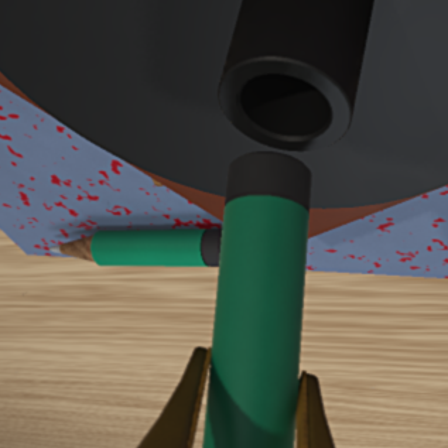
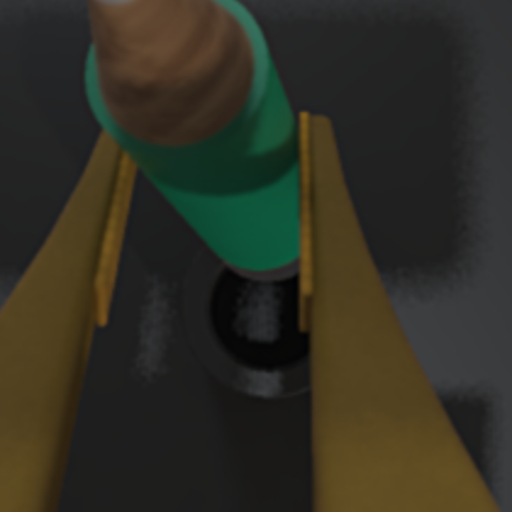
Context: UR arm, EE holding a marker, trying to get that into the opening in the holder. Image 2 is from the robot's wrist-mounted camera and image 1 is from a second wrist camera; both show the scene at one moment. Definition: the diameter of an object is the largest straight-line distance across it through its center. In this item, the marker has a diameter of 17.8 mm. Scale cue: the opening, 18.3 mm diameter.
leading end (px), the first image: [270, 169]
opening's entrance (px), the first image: [284, 109]
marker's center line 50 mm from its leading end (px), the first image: [252, 402]
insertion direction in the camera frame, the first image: [0.18, -0.91, 0.36]
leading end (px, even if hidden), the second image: [269, 222]
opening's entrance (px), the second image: [270, 305]
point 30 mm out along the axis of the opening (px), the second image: [273, 299]
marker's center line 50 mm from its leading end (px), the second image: [211, 127]
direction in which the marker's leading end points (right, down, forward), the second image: [0.11, 0.30, 0.95]
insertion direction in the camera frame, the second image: [-0.03, 0.19, 0.98]
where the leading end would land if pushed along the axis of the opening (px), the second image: [269, 226]
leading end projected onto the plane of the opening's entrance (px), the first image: [276, 145]
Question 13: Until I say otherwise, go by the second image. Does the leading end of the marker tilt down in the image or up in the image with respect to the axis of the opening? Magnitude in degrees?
down, 6.9°
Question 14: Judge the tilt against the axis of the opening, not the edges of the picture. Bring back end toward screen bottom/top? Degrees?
Toward screen bottom, 6.9°
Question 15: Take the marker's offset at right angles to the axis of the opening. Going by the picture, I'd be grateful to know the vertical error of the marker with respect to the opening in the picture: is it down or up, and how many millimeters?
Up, 12 mm
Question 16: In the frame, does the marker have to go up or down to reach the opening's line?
It has to go down in the frame.
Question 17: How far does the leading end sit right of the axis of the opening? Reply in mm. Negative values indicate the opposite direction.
0
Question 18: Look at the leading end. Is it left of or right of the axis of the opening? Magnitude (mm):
0 mm
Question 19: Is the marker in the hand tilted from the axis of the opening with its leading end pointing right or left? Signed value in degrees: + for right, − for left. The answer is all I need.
8.0
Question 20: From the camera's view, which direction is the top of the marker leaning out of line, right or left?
Left
